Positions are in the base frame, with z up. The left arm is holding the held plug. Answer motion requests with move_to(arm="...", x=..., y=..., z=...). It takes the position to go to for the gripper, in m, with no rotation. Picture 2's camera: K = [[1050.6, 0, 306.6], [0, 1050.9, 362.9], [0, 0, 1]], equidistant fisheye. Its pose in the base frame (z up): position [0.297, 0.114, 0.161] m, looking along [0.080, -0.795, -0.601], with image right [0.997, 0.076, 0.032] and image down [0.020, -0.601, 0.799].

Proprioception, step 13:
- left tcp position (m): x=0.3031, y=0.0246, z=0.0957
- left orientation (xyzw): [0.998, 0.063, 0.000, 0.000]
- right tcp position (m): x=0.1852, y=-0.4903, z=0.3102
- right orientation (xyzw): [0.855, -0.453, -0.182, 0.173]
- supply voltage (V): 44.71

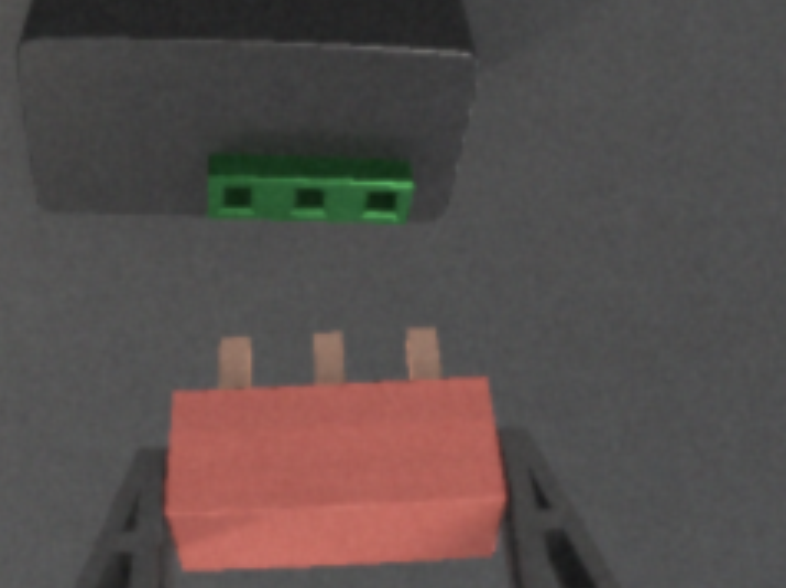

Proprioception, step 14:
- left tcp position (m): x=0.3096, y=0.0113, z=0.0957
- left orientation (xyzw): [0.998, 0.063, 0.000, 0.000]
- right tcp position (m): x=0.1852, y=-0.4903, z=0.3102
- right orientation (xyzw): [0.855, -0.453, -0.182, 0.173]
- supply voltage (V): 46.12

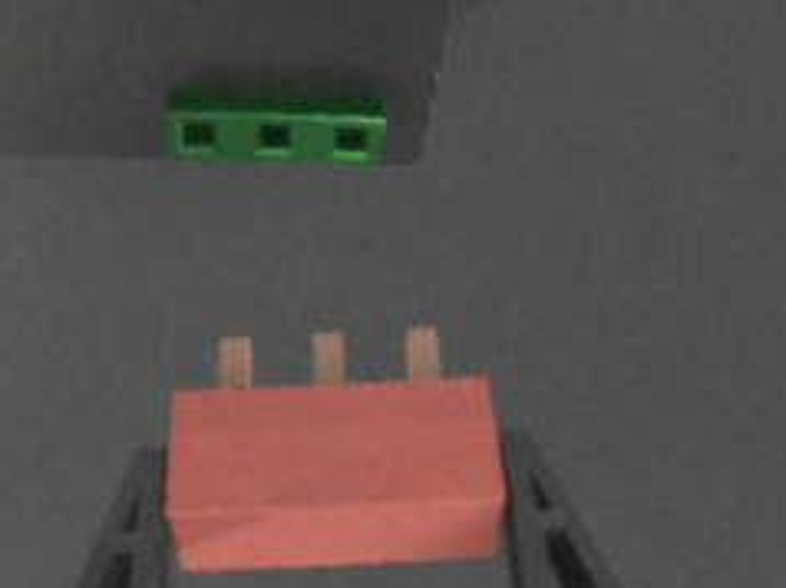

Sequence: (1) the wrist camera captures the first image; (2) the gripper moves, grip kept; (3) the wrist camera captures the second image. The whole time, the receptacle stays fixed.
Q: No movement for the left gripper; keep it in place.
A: move_to(arm="left", x=0.3096, y=0.0113, z=0.0957)
